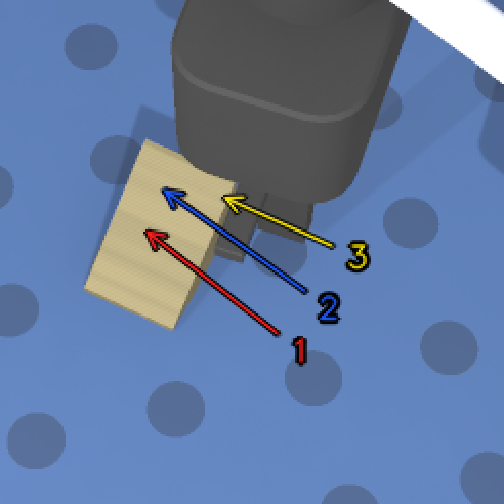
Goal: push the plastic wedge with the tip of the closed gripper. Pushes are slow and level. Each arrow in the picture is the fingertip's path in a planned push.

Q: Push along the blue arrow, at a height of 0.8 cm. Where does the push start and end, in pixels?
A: From (305, 291) to (165, 191)

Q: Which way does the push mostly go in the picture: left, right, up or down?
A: left

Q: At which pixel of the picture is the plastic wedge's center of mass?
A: (168, 225)

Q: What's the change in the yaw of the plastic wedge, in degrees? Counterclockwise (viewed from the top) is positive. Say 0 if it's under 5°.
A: 43
